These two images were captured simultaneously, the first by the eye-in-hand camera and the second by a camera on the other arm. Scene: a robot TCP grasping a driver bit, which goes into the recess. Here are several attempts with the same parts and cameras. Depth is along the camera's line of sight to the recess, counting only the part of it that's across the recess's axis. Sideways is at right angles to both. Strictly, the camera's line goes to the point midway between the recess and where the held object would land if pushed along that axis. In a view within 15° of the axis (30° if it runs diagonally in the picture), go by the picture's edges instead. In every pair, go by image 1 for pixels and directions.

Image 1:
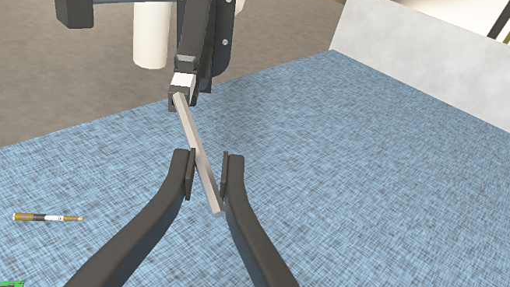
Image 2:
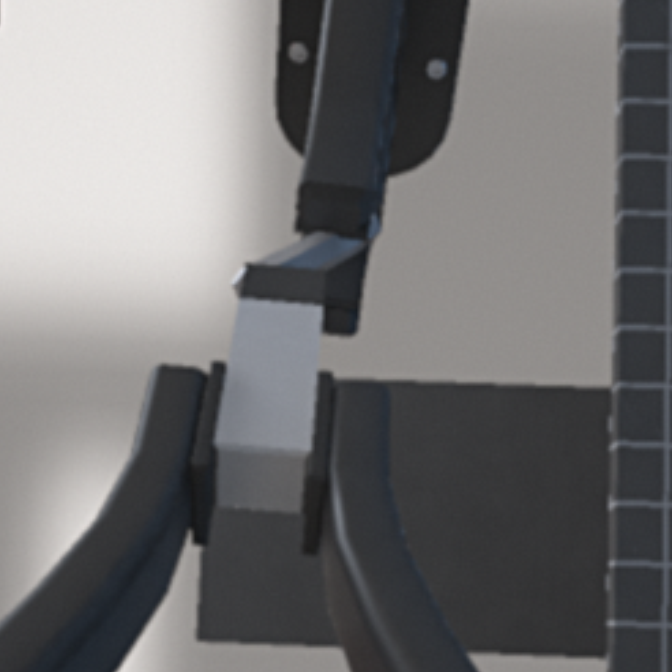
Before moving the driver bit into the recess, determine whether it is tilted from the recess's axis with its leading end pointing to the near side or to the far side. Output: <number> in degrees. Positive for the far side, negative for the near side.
-9
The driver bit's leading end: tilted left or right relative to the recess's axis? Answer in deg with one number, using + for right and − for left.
-25
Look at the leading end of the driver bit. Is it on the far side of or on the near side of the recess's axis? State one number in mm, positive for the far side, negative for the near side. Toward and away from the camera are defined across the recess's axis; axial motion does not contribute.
-4.6
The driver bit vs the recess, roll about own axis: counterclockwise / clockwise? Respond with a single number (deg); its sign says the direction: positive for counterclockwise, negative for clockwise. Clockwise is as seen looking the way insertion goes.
0

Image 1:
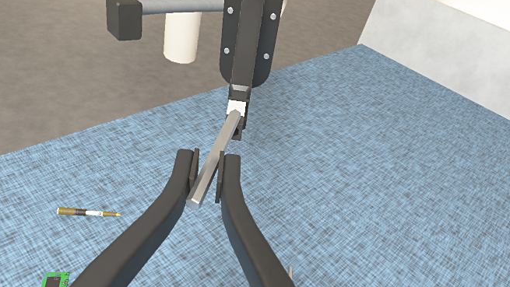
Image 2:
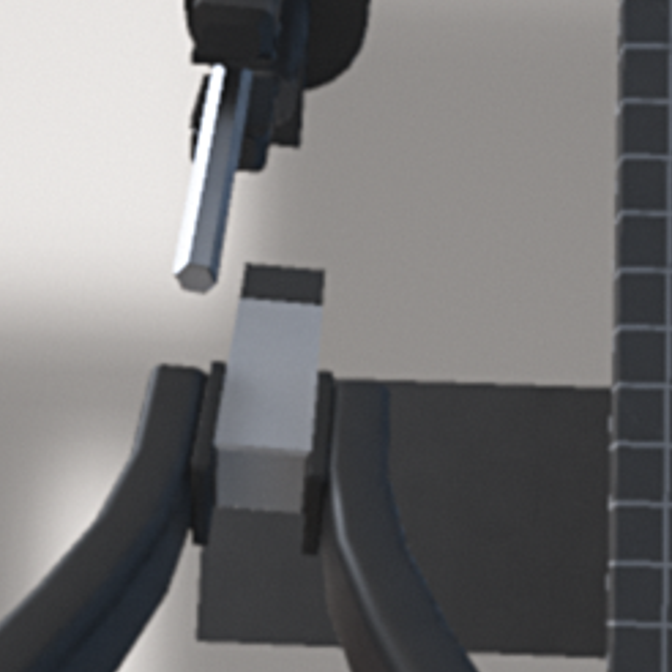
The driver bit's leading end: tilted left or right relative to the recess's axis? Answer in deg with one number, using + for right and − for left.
9
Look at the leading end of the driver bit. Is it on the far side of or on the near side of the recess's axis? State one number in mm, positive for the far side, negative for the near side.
-12.9
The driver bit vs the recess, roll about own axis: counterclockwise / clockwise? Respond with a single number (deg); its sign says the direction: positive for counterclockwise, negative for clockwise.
7

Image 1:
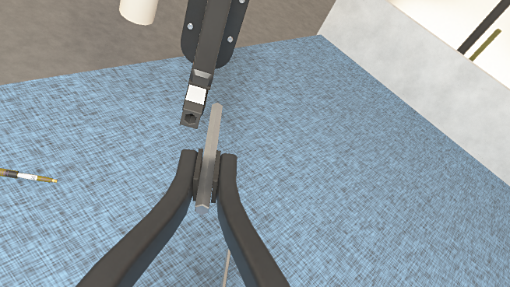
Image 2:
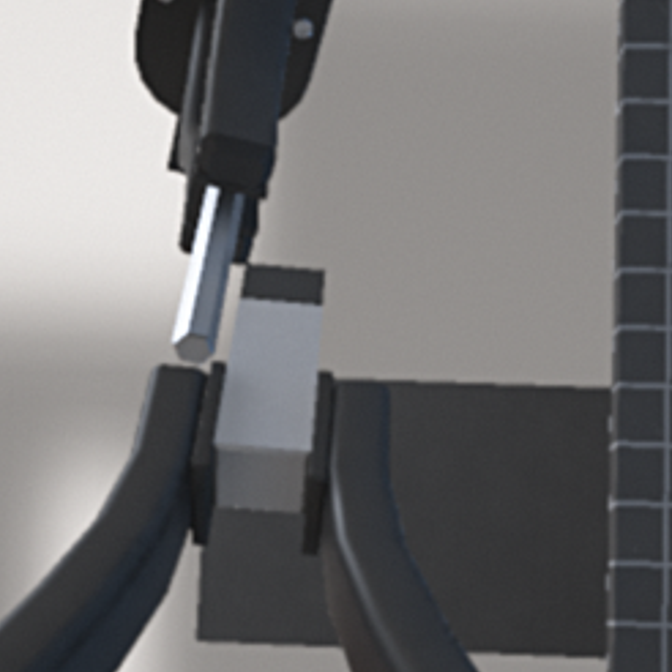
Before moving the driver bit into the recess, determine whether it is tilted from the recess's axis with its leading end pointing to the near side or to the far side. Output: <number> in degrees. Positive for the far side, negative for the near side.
0
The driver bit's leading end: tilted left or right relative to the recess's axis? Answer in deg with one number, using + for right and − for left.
0
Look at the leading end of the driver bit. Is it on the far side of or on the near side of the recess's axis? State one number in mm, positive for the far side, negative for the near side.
-12.1
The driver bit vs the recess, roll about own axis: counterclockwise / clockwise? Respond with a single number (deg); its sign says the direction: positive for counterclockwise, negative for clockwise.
10
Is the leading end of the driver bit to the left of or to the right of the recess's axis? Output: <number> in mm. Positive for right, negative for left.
12.9
